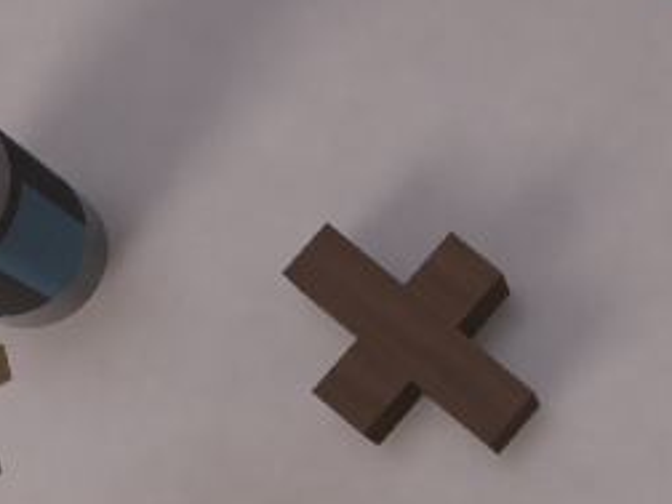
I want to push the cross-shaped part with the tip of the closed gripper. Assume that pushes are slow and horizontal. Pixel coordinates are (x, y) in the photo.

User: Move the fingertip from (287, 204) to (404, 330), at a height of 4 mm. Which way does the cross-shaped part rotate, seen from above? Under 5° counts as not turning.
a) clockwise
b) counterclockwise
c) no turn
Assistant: c
